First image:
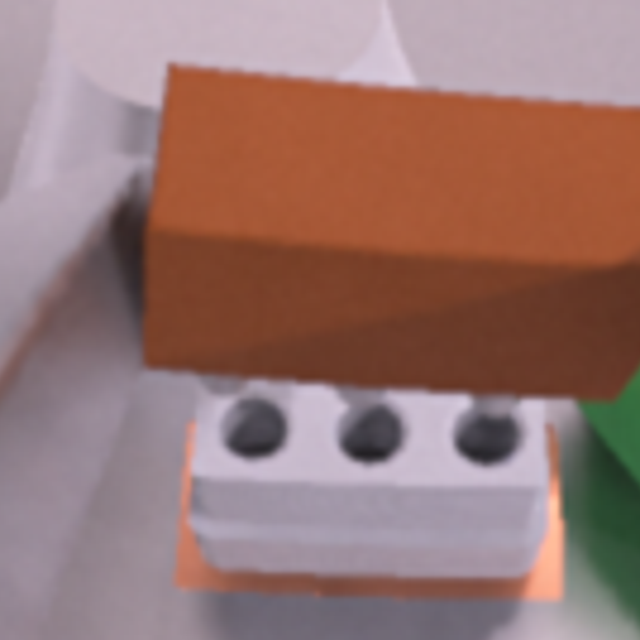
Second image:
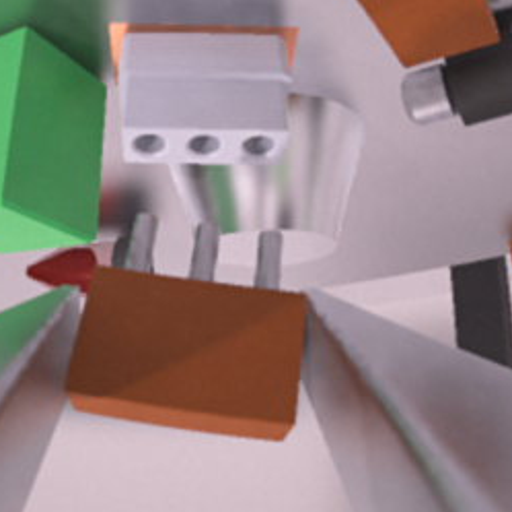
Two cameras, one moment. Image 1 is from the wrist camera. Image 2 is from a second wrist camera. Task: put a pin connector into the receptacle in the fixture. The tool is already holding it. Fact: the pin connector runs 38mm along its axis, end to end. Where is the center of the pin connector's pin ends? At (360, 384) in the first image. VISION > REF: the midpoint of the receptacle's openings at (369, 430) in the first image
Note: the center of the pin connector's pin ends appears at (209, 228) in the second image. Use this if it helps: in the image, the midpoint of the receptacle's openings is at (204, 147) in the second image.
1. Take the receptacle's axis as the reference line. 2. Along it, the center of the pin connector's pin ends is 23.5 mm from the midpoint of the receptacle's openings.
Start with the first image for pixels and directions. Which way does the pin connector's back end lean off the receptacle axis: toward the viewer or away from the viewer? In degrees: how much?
0°
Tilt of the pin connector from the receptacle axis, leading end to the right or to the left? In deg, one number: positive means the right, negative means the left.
-8
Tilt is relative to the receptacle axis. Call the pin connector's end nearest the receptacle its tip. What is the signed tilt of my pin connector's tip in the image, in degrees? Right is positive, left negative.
-8°
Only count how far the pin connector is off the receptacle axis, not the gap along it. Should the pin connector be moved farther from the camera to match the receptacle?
Yes
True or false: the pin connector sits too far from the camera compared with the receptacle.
False
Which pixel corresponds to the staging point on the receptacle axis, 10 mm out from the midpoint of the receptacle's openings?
(369, 393)
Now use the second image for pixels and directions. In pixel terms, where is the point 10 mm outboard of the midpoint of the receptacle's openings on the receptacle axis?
(204, 184)
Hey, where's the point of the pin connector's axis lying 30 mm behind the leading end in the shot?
(185, 376)
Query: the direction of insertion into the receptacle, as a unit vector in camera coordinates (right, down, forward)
[0.03, -0.77, 0.64]
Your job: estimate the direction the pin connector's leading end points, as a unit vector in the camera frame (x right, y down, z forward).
[0.17, -0.76, 0.63]
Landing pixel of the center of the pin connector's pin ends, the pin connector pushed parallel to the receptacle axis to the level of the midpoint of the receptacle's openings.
(207, 133)
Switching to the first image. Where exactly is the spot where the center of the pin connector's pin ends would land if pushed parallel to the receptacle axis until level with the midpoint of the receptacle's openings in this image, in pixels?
(362, 471)
